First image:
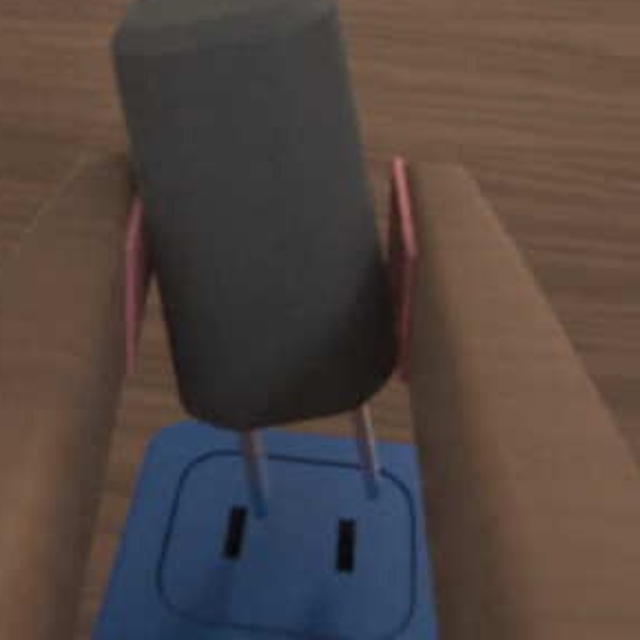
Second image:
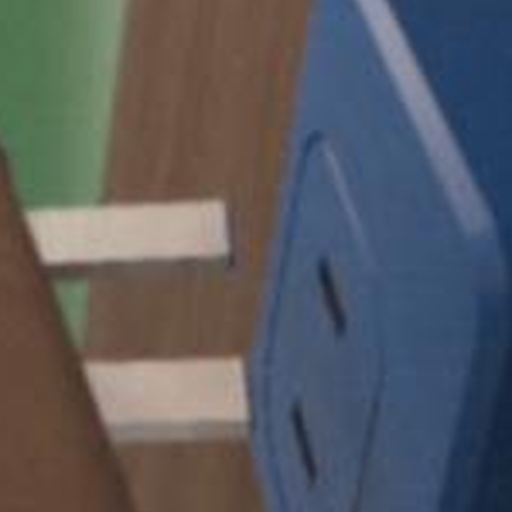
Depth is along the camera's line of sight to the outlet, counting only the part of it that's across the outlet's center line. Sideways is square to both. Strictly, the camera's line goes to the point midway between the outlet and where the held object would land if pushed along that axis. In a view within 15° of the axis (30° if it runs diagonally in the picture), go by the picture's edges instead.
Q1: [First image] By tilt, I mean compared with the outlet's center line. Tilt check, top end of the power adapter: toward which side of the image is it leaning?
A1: Left

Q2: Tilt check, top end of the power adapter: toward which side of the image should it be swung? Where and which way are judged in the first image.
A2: Right

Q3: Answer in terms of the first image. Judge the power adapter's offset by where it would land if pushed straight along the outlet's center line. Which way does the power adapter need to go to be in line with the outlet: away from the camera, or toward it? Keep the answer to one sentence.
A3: It needs to go toward the camera.

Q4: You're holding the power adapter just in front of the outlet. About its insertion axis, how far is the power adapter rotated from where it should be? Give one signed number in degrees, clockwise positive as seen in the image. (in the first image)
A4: -6°

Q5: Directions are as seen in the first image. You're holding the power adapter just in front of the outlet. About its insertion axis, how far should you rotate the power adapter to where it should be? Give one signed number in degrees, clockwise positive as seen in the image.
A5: +6°

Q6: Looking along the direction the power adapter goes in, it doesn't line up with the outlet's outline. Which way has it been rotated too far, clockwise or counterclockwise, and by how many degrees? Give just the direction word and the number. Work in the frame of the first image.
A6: counterclockwise 6

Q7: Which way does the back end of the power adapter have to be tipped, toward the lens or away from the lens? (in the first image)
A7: Toward the lens

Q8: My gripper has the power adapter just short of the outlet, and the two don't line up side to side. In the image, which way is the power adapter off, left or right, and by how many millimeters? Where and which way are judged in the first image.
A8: Right, 2.9 mm

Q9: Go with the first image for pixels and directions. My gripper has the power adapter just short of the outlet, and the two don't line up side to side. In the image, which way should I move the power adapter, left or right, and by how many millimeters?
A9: Left, 2.9 mm
